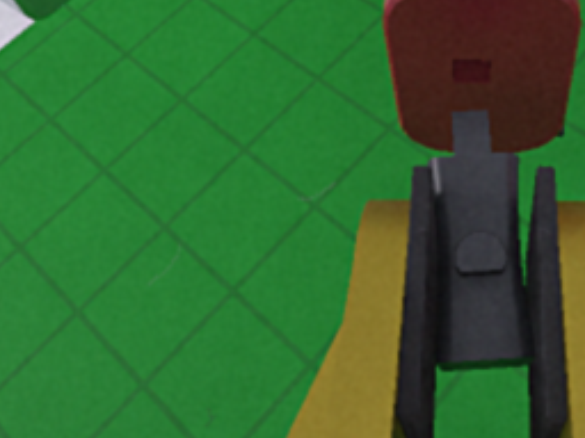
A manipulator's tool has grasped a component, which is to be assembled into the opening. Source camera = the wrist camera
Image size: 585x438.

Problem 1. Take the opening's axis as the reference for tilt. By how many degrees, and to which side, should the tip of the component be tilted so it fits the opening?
5° to the right

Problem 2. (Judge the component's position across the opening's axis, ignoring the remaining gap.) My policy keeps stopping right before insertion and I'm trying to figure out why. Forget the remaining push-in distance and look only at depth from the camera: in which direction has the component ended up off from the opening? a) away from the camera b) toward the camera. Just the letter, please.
b

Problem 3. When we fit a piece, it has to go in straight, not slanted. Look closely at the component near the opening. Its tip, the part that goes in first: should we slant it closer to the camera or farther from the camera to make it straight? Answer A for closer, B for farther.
B

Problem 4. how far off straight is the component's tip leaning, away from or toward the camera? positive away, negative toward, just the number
-11°

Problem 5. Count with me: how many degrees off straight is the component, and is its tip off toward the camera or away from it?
11 degrees, toward the camera.
